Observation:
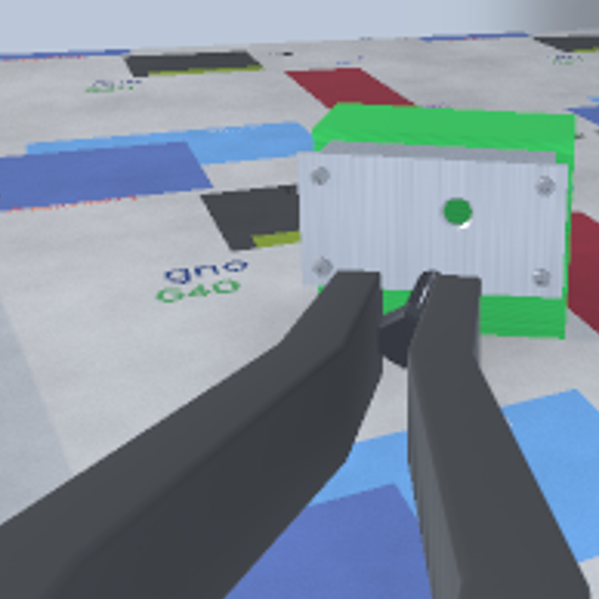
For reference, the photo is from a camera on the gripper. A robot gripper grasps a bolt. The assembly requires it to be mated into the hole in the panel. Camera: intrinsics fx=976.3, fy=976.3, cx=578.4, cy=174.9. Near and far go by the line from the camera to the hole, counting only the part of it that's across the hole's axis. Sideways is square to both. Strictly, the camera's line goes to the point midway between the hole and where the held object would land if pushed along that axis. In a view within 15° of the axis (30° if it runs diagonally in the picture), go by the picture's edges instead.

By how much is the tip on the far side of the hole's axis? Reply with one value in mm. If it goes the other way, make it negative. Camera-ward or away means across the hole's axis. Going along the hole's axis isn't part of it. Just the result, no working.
-1.1

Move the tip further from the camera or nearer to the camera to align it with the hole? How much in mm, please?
1.1 mm further

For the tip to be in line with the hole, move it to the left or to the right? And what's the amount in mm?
0.3 mm left

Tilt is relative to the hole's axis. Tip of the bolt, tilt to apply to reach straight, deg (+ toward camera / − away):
5°

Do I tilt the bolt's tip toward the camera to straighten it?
Yes.

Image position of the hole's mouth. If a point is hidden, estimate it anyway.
(457, 213)

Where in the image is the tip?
(432, 282)

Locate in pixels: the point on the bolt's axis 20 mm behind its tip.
(415, 317)

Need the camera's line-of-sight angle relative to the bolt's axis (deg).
21

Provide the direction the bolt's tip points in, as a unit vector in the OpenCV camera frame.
[0.01, -0.22, 0.98]

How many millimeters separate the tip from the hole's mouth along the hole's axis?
44.8 mm

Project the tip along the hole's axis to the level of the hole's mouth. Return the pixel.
(459, 209)

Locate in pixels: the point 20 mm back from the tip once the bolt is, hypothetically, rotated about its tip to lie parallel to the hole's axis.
(415, 326)
